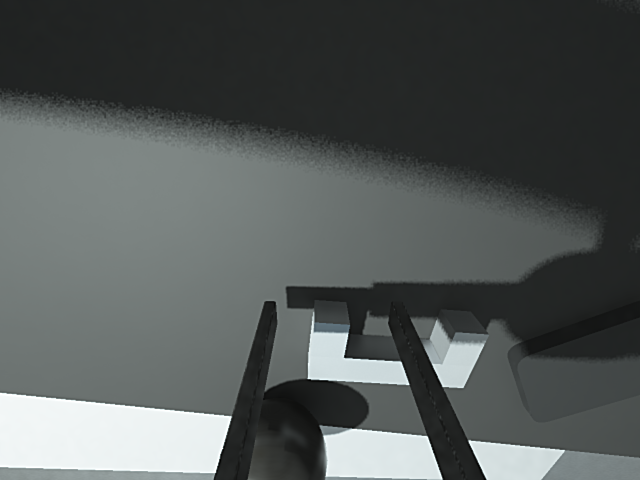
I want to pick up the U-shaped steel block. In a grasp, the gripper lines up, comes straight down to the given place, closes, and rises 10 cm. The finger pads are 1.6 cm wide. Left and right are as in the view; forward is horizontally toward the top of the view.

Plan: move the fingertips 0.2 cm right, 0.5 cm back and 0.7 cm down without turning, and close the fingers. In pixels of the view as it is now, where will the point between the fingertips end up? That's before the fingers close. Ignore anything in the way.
[334, 309]

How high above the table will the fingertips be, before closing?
0.5 cm

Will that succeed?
Yes

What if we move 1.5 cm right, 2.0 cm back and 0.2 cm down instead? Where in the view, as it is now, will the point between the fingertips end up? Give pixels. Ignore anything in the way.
[356, 335]

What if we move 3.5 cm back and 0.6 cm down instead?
[331, 349]
